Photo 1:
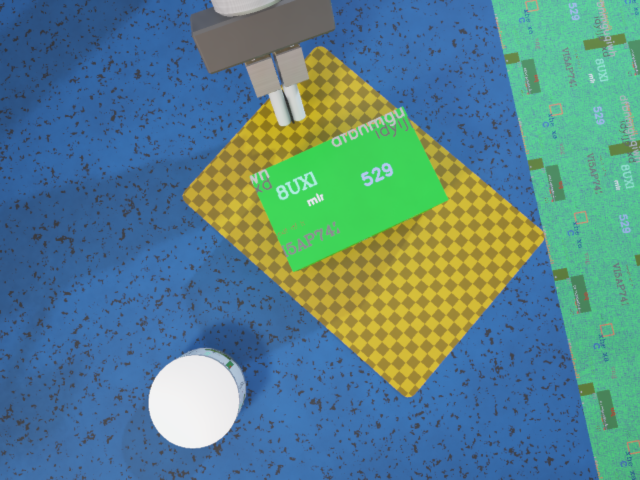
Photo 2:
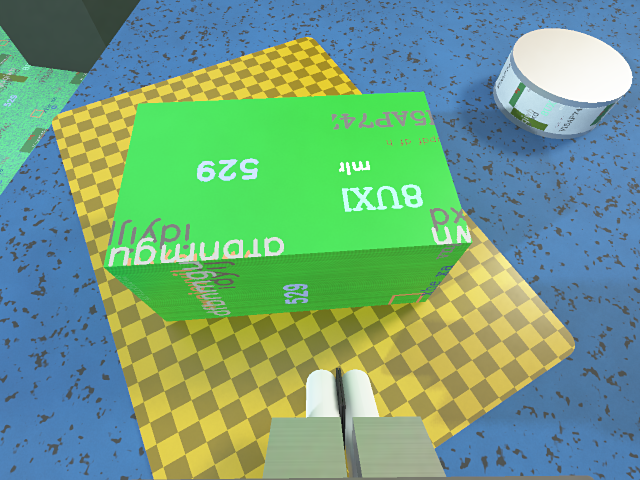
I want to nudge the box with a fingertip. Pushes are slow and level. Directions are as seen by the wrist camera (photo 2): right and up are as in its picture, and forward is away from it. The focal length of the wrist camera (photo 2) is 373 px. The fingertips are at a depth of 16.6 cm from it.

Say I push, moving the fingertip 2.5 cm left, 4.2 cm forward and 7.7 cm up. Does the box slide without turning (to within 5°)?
Yes

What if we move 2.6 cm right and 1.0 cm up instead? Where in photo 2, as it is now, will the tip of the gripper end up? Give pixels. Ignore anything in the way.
(396, 368)

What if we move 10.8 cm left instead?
(95, 390)
